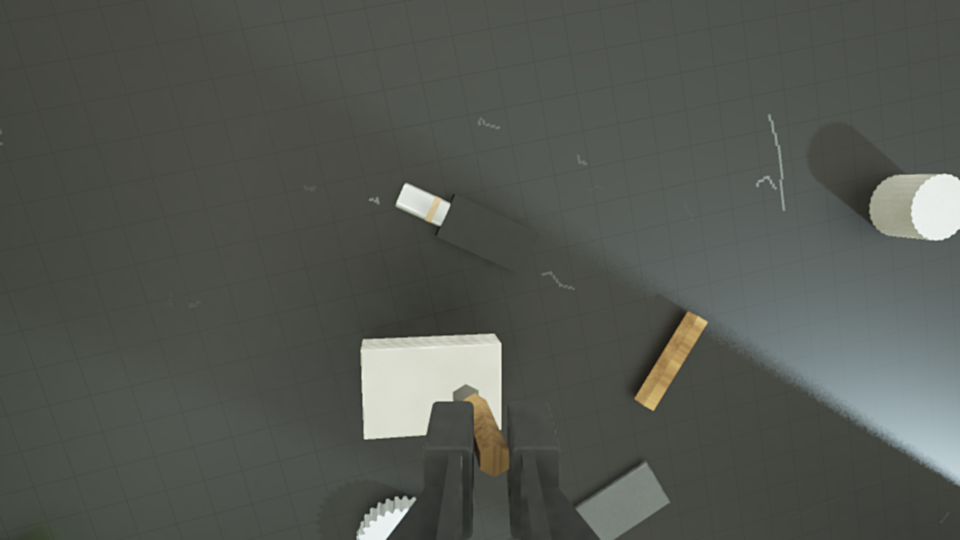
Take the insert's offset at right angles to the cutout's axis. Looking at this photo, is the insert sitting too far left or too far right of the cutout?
It's sitting too far right.
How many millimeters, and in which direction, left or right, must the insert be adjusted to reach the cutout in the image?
2 mm, left
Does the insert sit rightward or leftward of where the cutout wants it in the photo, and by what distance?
Rightward, 2 mm
